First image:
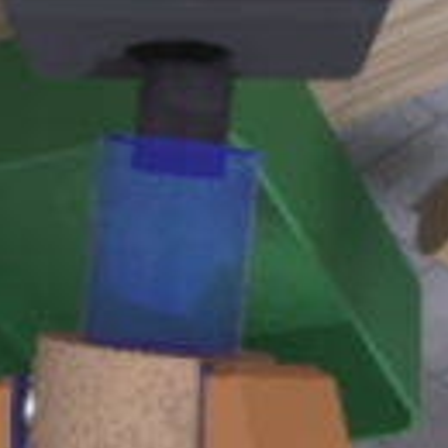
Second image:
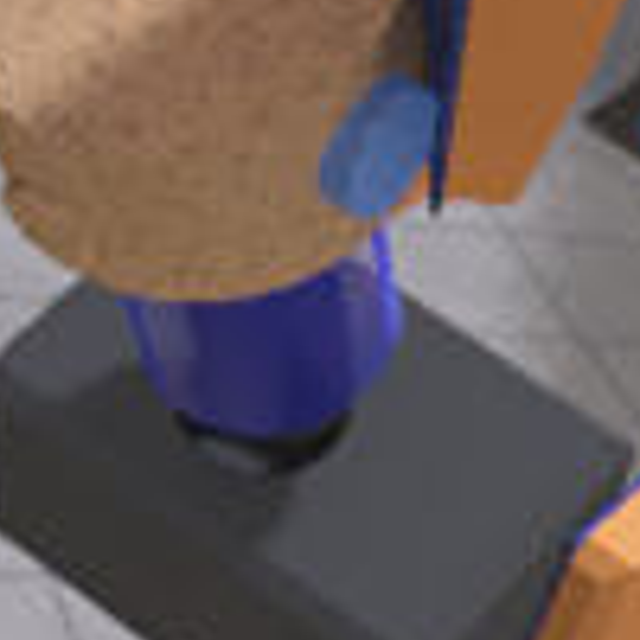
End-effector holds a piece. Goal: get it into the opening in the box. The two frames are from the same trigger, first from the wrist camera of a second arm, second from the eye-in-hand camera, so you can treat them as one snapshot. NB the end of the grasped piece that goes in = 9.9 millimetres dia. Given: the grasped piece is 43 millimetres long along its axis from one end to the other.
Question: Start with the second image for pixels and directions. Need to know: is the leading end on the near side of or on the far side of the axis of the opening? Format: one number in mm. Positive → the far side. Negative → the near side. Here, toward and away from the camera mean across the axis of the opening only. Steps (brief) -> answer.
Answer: The second image: leading end at (287, 389), opening at (263, 401)
The first image: leading end at (188, 67), opening at (177, 55)
Let g be the gap along the axis, d the offset away from the second image's camera, and s the offset to the right in the second image
s ≈ 1.6 mm
In the second image it looks 0.8 mm out along the axis: 0.57 g + 0.82 d - 0.01 s = 0.8
In the first image it looks 1.2 mm out along the axis: 0.96 g - 0.22 d - 0.17 s = 1.2
Solving: g = 1.5 mm, d = -0.1 mm
=> -0.1

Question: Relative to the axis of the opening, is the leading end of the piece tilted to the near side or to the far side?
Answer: Far side

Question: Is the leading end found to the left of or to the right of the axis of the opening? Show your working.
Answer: Leading end at (287, 389), opening at (263, 401)
Gap along the axis ≈ 1.5 mm
Pushed straight in, it lands at (286, 402)
Its miss has a component of 23.4 px right
Scale that way ≈ 14.99 px/mm
Offset = 23.4 / 14.99 = 1.6 mm
=> Right

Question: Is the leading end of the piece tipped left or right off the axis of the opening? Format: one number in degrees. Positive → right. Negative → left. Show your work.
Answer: Leading end at (287, 389)
30 mm back along its center line: (213, 109)
If it were straight, that would be at (306, 86)
The difference has a component of 91.1 px left
At about 17.75 px/mm, that's 91.1 / 17.75 = 5.1 mm
Its rear end leans asin(5.1 / 30) = 10° that way, so its leading end points right
=> +10
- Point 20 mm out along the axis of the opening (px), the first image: (175, 244)
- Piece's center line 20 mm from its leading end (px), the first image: (168, 258)
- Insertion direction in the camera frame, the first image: [0.00, -0.99, 0.15]
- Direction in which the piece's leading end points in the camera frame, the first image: [0.11, -0.99, 0.01]
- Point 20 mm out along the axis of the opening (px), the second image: (272, 212)
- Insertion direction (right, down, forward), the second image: [-0.05, 0.49, 0.87]
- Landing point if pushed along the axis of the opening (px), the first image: (189, 53)

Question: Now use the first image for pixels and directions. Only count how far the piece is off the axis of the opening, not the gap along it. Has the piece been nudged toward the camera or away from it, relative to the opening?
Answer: Toward it

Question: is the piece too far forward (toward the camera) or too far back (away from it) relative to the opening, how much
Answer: too far forward, 0.9 mm
